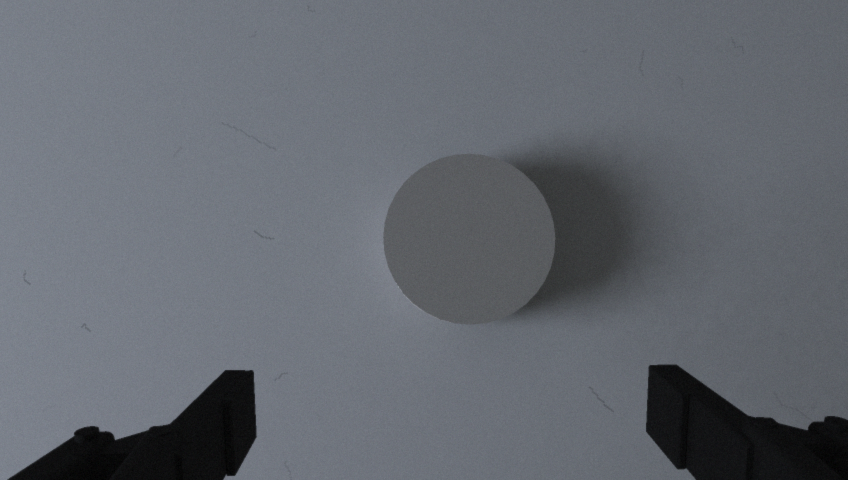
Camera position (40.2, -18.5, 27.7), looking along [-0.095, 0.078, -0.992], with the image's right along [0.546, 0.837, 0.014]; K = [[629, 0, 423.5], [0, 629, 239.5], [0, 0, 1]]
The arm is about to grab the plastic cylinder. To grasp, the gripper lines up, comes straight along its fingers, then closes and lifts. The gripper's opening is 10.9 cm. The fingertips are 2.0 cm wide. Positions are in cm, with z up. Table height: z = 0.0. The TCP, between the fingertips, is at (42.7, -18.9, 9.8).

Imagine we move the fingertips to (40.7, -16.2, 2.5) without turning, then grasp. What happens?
It slips out as the fingers close.

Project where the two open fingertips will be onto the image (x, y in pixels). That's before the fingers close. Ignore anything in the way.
(334, 296) and (606, 293)

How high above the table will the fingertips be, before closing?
2.5 cm

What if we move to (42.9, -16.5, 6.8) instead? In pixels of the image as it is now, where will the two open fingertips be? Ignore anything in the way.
(344, 354) and (674, 350)
